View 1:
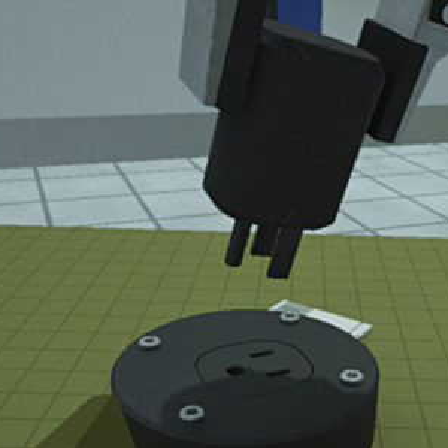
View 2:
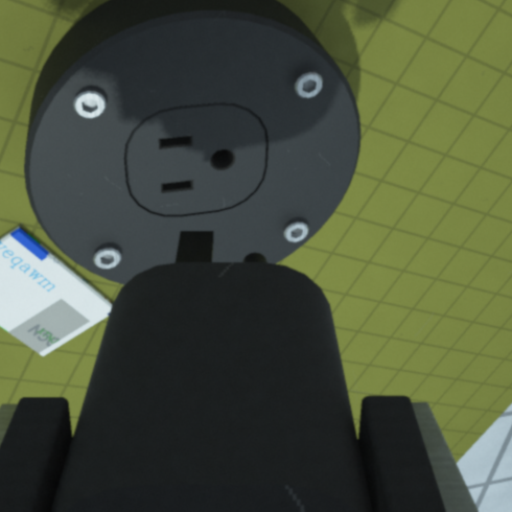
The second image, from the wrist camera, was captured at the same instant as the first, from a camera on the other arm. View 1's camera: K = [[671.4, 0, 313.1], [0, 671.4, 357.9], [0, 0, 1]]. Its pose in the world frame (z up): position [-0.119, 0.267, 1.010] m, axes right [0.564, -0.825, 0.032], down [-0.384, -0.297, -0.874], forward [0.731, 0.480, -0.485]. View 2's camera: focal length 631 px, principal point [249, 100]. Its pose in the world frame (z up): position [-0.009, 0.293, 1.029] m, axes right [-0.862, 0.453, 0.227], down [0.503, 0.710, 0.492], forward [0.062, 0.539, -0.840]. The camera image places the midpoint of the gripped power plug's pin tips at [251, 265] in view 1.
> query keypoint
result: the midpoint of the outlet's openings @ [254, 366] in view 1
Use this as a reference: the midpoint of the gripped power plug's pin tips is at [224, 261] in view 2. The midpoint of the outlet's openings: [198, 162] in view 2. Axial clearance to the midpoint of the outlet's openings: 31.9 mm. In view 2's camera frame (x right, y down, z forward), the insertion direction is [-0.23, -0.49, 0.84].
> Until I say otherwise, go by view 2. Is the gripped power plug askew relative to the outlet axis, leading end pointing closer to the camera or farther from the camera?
Farther
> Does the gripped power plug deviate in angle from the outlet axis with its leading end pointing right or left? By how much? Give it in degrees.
10 degrees right
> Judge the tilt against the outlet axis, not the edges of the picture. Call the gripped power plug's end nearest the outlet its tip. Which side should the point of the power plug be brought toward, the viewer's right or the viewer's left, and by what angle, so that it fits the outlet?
The viewer's left, 10°
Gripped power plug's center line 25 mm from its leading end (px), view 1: [276, 181]
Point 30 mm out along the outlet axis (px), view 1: [253, 273]
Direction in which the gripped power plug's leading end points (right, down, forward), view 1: [-0.30, 0.80, 0.51]
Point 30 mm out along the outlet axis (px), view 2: [222, 250]
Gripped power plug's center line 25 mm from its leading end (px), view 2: [220, 354]
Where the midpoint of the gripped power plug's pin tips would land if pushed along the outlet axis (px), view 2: [198, 166]
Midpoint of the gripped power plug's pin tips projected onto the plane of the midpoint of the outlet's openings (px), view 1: [253, 364]
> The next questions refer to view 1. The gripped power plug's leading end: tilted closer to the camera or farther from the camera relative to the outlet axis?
Farther
